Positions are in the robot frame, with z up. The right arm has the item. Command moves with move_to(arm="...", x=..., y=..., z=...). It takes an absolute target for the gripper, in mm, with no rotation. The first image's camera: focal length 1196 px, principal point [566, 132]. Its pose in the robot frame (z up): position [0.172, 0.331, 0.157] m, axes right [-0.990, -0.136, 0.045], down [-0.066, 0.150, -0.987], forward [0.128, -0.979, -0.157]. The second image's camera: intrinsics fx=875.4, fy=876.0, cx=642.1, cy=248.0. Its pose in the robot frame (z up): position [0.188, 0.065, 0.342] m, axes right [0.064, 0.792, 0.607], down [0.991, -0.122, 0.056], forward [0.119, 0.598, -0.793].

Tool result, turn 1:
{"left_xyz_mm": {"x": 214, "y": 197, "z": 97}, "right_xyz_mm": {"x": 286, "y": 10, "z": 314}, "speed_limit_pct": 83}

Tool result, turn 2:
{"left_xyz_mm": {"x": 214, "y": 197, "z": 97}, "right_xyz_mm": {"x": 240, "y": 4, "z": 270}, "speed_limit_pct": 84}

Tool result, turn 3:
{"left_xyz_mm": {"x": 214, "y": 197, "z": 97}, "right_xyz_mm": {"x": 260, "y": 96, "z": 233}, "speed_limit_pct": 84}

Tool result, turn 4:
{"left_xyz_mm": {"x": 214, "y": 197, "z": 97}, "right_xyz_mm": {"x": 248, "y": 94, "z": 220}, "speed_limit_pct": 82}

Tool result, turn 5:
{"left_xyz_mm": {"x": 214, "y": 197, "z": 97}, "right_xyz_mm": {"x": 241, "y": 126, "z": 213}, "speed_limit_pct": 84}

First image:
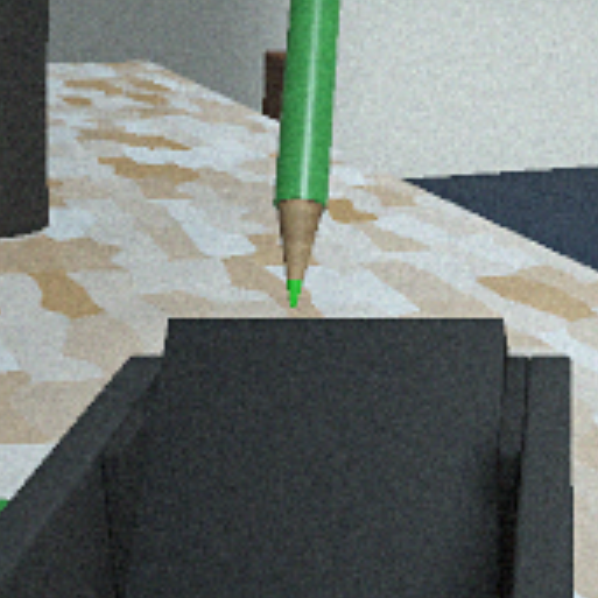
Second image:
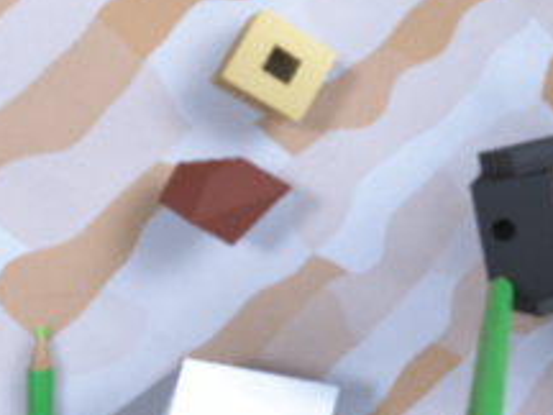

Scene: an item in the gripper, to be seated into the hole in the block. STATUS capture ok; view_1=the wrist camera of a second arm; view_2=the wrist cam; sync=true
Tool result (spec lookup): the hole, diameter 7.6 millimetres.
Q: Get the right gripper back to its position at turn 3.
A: move_to(arm="right", x=260, y=96, z=233)
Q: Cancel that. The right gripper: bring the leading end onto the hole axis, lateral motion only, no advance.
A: move_to(arm="right", x=228, y=126, z=215)
